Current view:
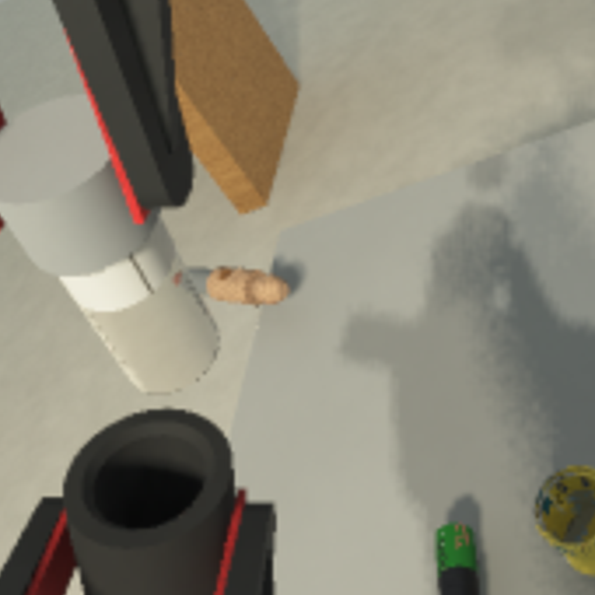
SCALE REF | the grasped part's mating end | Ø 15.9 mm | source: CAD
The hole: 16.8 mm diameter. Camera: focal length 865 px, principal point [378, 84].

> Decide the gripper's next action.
Tilt the grasped part's tail end 14° right and 12° away from the camera, pivoting on its tip. Shift the grasped part 6.4 mm left and 16.5 mm towards the camera. Then push it straight in.
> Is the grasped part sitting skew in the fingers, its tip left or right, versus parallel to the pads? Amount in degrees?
0°
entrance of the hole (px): [149, 472]
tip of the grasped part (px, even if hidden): [174, 352]
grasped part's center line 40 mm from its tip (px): [80, 196]
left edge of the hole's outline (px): [91, 487]
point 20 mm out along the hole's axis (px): [133, 373]
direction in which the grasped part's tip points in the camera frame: [0.16, 0.73, 0.66]
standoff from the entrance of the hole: 7.1 mm
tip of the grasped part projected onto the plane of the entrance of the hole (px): [179, 384]
